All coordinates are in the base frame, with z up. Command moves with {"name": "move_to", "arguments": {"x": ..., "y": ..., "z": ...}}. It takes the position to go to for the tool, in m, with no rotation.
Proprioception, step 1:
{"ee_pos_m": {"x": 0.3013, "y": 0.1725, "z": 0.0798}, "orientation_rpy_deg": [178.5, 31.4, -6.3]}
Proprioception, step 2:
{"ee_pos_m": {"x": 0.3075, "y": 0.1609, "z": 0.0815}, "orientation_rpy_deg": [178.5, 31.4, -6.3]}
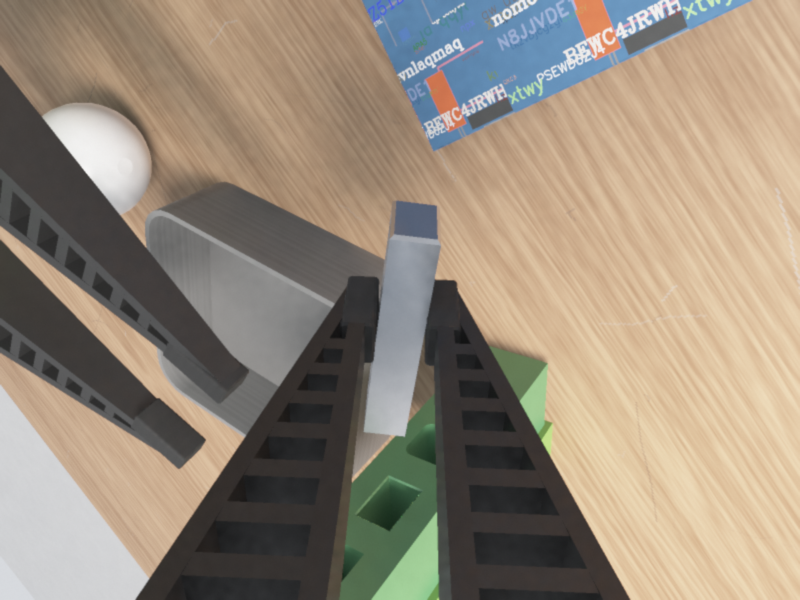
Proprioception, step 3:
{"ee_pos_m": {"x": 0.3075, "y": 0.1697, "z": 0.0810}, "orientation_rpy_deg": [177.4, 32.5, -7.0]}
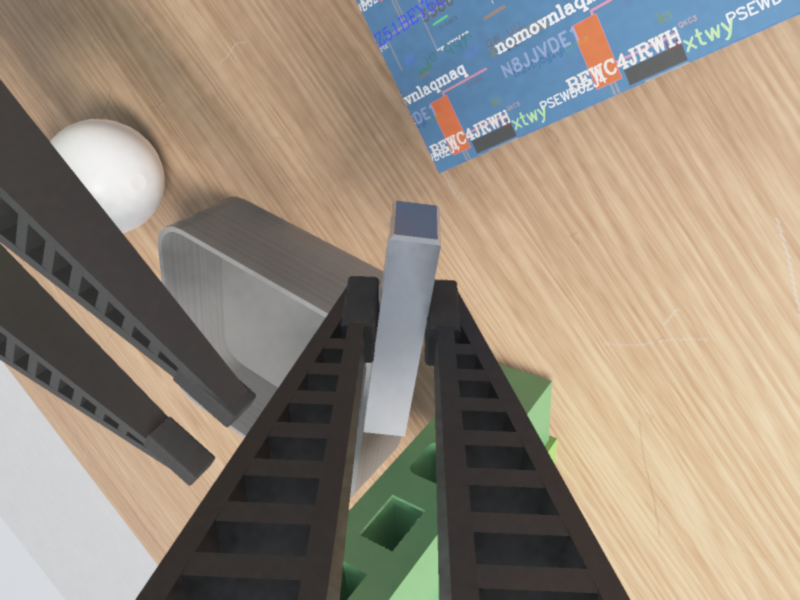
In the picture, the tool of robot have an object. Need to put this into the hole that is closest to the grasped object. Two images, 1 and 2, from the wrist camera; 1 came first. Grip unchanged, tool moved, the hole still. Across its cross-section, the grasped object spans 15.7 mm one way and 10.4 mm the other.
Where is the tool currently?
{"x": 0.3075, "y": 0.1697, "z": 0.0810}
